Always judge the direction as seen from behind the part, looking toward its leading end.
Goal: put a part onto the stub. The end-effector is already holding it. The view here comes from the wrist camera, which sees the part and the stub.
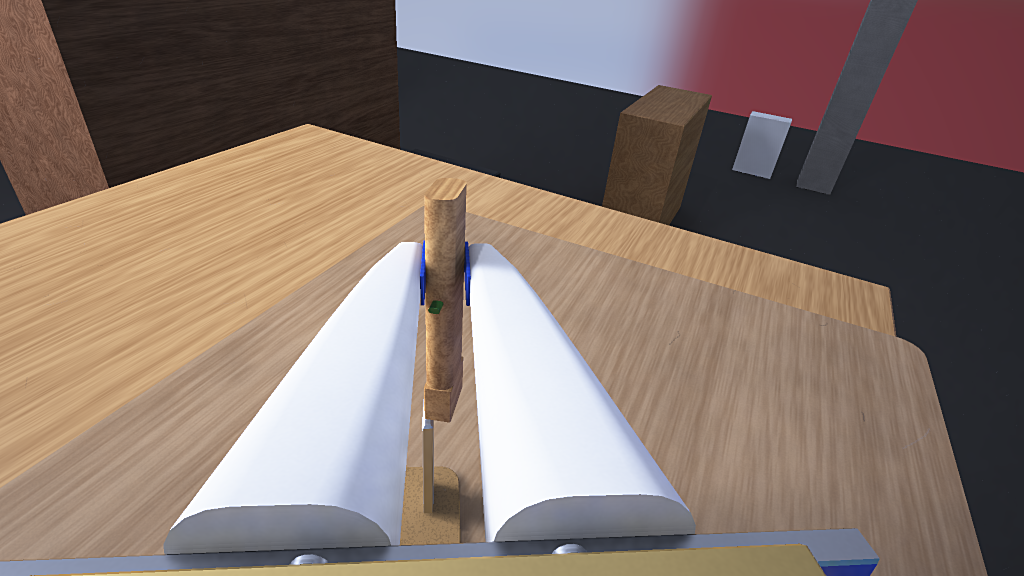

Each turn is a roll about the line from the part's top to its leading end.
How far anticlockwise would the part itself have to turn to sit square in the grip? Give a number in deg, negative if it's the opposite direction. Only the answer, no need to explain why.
13
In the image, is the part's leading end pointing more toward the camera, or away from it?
away
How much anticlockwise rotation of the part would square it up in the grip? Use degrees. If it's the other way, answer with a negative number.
13
